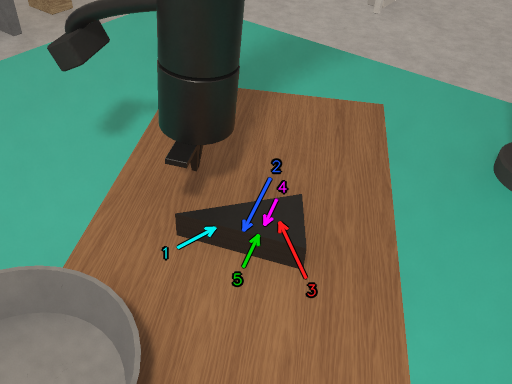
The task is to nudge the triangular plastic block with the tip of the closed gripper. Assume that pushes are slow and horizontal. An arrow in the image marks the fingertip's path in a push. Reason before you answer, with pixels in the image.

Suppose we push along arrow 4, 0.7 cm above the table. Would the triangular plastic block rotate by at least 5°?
Center of mass: (260, 228)
Path: (276, 199) to (264, 224)
The line of the push goes through the center of mass.
The fingertip meets that side 35° from head-on, so it slides along it, and the force ends up left of the center of mass.
That turns it clockwise.
Answer: Yes
